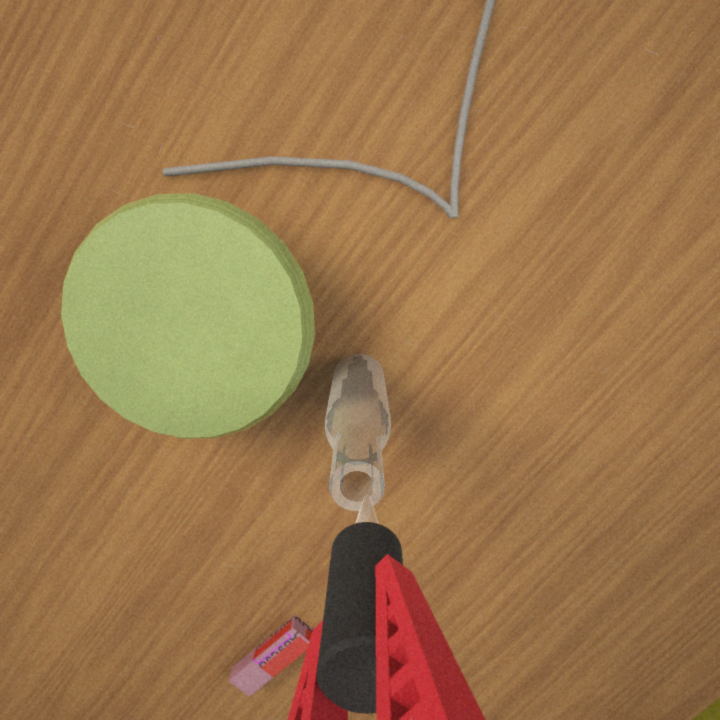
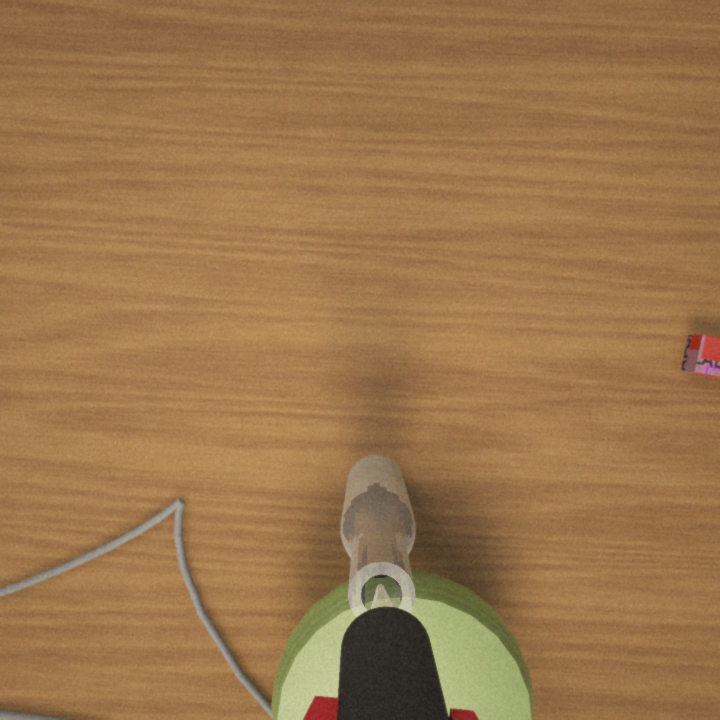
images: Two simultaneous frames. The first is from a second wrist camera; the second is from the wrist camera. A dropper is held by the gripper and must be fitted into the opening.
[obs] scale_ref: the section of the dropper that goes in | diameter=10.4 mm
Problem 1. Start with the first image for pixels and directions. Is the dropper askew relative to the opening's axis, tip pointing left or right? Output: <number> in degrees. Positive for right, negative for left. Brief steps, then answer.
Tip at [367, 497]
50 mm back along its center line: [365, 621]
If it were straight, that would be at [370, 619]
The difference has a component of 4.5 px left
At about 4.59 px/mm, that's 4.5 / 4.59 = 1.0 mm
Its rear end leans asin(1.0 / 50) = 1° that way, so its tip points right
Final answer: 1
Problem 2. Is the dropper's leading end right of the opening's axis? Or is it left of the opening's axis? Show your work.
Tip at [367, 497], opening at [356, 486]
Gap along the axis ≈ 3.8 mm
Pushed straight in, it lands at [367, 491]
Its miss has a component of 10.2 px right
Scale that way ≈ 3.1 px/mm
Offset = 10.2 / 3.1 = 3.3 mm
Final answer: Right
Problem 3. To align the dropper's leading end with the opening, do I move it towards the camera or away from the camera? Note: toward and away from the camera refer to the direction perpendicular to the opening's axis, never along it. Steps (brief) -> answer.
The first image: tip at [367, 497], opening at [356, 486]
The second image: tip at [380, 588], opening at [381, 595]
Let g be the gap along the axis, d the offset away from the first image's camera, and s the offset to the right in the first image
s ≈ 3.3 mm
In the first image it looks 3.4 mm out along the axis: 0.49 g + 0.87 d - 0.02 s = 3.4
In the second image it looks -1.7 mm out along the axis: 0.44 g - 0.47 d - 0.76 s = -1.7
Solving: g = 3.8 mm, d = 1.8 mm
Final answer: Towards
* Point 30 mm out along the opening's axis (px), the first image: [356, 544]
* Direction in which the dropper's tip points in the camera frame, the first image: [0.01, -0.28, 0.96]
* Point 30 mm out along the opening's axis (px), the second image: [385, 666]
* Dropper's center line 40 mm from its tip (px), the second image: [390, 696]
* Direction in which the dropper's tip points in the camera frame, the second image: [-0.01, -0.02, 1.00]
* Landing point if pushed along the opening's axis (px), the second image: [380, 581]
